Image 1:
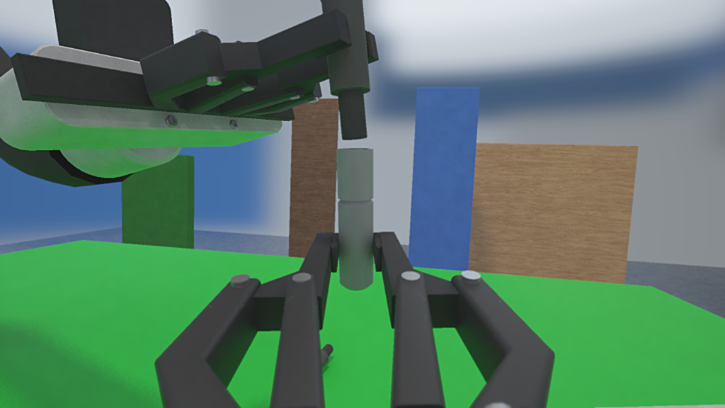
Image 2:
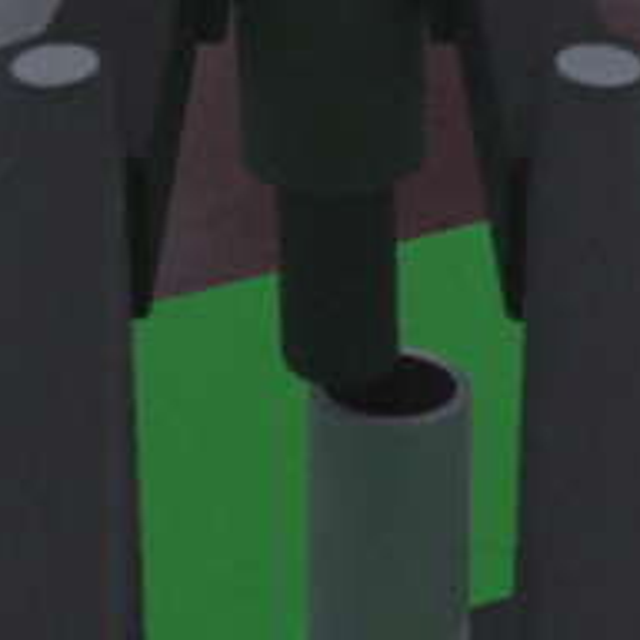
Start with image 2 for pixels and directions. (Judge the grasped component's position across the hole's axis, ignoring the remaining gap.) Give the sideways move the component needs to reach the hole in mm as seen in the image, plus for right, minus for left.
+4.0 mm
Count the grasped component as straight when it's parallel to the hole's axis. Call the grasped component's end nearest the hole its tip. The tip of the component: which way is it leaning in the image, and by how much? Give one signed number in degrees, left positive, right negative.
-2°
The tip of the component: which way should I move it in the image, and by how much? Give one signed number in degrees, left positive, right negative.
2°
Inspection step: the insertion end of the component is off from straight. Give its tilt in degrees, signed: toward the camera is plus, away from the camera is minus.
-6°
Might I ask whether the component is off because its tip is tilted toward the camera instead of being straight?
No
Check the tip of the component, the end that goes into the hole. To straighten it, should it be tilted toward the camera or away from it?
Toward the camera
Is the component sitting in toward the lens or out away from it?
in
